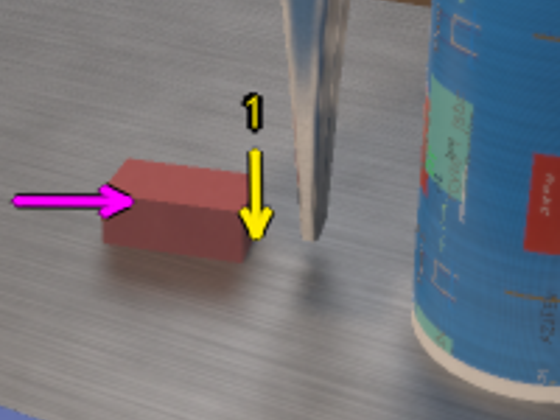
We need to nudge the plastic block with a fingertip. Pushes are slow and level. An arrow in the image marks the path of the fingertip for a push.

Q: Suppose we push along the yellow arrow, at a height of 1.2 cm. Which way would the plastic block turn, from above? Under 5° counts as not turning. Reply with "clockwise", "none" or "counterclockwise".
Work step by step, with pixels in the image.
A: The push goes from [255, 153] to [256, 234].
In the image, it goes mostly down.
The center of mass is at [183, 209]. Projected to the push's height, it's at [182, 198].
The push's line passes right of the center of mass.
Pushing down, right of the center of mass, turns it clockwise.
Answer: clockwise
